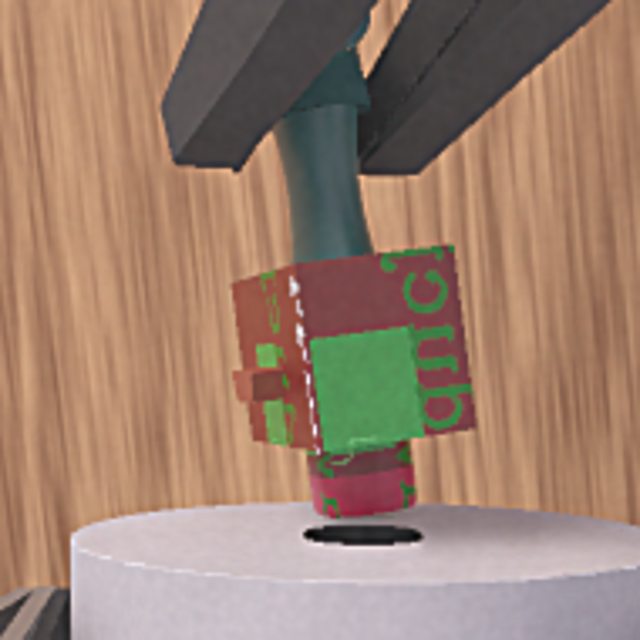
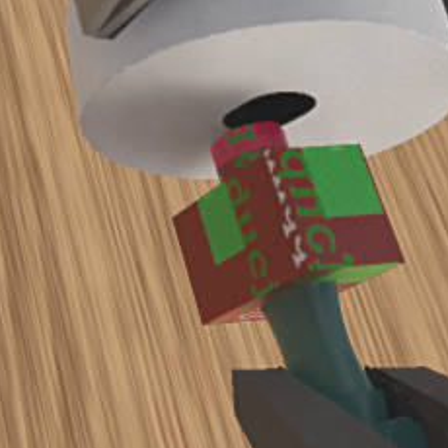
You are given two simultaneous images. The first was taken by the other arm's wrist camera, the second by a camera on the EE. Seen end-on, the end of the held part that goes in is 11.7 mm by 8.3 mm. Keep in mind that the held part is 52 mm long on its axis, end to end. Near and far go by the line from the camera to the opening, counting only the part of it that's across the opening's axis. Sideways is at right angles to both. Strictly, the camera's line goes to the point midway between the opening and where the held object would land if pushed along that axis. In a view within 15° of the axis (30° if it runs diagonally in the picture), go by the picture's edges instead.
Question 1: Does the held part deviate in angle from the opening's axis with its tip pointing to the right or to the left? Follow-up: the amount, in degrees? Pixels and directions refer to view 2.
Left, 5°
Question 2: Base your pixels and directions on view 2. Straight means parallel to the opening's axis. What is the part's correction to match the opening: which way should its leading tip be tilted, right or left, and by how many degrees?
Right, 5 degrees
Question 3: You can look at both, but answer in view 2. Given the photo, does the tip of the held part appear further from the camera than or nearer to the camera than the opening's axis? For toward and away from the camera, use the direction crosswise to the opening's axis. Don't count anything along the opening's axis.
Further
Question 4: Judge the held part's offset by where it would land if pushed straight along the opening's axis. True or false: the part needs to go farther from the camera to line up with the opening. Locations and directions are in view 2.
False
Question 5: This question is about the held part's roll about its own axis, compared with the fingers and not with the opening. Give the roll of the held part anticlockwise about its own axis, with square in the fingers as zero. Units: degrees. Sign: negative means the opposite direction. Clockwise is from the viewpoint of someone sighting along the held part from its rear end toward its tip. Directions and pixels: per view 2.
-15
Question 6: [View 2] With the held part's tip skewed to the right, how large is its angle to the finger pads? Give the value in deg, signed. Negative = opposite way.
-7
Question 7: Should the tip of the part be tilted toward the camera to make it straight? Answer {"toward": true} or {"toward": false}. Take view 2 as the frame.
{"toward": false}
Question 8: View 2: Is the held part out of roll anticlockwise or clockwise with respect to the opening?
Anticlockwise
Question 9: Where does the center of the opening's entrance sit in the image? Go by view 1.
[363, 534]
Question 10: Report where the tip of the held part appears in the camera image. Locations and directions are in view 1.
[365, 508]
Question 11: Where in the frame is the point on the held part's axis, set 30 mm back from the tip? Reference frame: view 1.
[319, 162]
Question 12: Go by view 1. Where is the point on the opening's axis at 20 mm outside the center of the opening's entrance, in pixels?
[365, 295]
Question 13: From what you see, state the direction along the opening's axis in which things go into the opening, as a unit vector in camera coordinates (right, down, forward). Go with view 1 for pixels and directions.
[-0.01, 1.00, 0.08]
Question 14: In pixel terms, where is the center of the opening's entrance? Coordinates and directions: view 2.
[268, 112]
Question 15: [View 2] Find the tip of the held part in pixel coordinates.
[244, 136]
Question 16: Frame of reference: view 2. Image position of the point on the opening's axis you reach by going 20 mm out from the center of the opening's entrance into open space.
[304, 260]
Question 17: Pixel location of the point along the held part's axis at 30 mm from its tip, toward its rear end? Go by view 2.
[321, 369]
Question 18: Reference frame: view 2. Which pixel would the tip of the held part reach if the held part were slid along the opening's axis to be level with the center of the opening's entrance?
[242, 125]
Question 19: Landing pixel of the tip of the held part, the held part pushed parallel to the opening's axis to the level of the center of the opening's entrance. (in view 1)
[365, 527]
